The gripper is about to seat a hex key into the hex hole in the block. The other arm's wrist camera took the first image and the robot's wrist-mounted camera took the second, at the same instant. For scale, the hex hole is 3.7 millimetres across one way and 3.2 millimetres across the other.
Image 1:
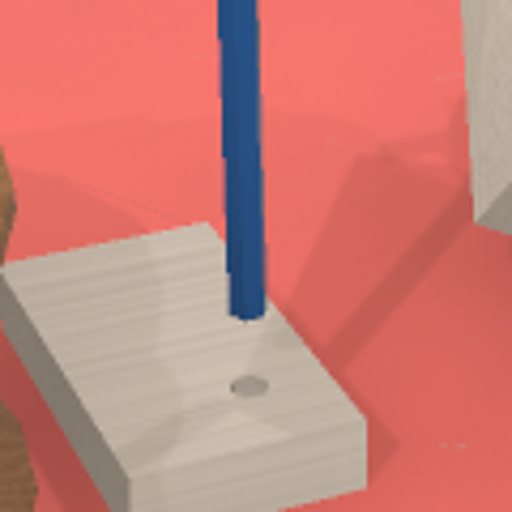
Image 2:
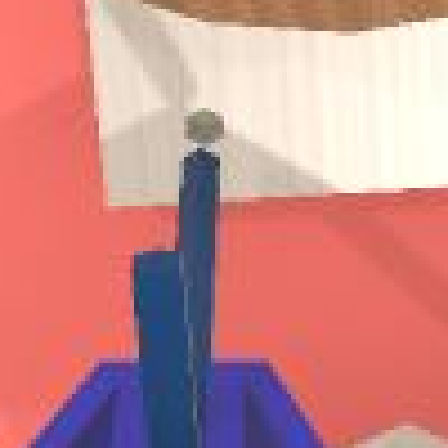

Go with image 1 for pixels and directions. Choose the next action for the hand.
It's lined up and straight, so slide it straight in.
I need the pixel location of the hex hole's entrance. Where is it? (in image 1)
[249, 386]
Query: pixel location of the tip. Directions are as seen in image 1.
[248, 312]
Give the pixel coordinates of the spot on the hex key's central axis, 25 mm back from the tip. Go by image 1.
[239, 40]
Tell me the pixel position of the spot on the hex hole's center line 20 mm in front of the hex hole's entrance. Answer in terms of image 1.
[243, 177]
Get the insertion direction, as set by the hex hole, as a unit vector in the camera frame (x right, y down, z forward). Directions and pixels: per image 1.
[-0.01, 0.90, 0.44]
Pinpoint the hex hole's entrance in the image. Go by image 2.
[204, 127]
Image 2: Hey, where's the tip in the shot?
[201, 165]
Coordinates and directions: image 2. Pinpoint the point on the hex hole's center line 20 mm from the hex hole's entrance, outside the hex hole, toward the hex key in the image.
[197, 237]
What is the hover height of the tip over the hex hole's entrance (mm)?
7.3 mm
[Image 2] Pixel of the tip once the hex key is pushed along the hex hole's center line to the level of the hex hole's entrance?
[204, 128]
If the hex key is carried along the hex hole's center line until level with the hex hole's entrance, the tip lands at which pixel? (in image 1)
[250, 386]
